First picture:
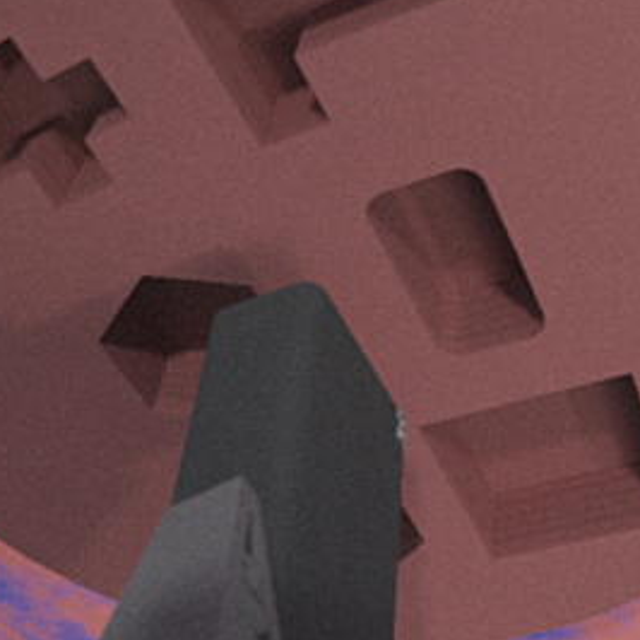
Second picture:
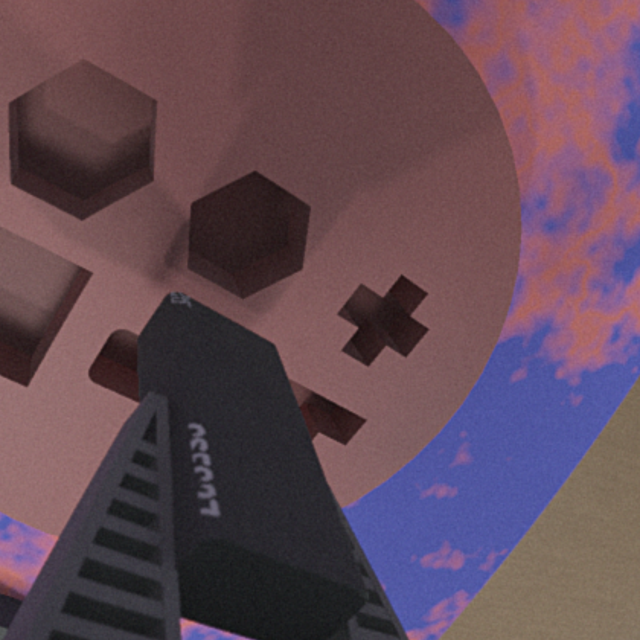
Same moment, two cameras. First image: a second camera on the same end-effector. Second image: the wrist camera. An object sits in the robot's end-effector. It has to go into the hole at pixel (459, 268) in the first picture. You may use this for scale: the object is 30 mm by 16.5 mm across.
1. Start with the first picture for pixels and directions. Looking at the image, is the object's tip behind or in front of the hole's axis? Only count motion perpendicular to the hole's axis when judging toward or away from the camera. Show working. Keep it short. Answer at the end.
The first picture: tip at (312, 373), hole at (459, 268)
The second picture: tip at (208, 345), hole at (152, 376)
Let g be the gap along the axis, d the offset away from the first picture's camera, and s the offset to the right in the first picture
s ≈ -18.4 mm
In the first picture it looks 15.1 mm out along the axis: 0.58 g + 0.81 d + 0.08 s = 15.1
In the second picture it looks -5.1 mm out along the axis: 0.52 g - 0.79 d + 0.33 s = -5.1
Solving: g = 15.8 mm, d = 9.2 mm
Answer: Behind
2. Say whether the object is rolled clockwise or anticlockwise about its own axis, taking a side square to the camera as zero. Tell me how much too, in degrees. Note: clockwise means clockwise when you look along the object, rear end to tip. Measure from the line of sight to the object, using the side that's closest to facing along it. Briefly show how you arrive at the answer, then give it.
Across its tip, its midline runs from (260, 390) to (367, 356)
Square to the camera, that would run from (252, 366) to (372, 381)
So it's rolled about 33° anticlockwise
Answer: 33° anticlockwise
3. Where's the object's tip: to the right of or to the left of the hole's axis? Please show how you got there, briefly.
Tip at (312, 373), hole at (459, 268)
Gap along the axis ≈ 15.8 mm
Pushed straight in, it lands at (325, 303)
Its miss has a component of 128.3 px to the left
Scale that way ≈ 6.96 px/mm
Offset = 128.3 / 6.96 = 18.4 mm
Answer: Left
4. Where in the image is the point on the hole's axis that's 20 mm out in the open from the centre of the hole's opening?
(455, 359)
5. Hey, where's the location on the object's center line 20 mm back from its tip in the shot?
(298, 482)
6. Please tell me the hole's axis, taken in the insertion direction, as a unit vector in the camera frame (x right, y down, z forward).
[0.12, -0.78, 0.62]
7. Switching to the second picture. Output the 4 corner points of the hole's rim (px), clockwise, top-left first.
(116, 324), (220, 375), (184, 423), (83, 378)
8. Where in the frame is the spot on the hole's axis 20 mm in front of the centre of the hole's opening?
(158, 421)
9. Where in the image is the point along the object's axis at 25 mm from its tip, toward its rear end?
(221, 408)
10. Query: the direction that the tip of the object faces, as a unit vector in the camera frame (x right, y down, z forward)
[-0.15, -0.58, 0.80]
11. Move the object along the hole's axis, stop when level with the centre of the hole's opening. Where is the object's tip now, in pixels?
(199, 315)
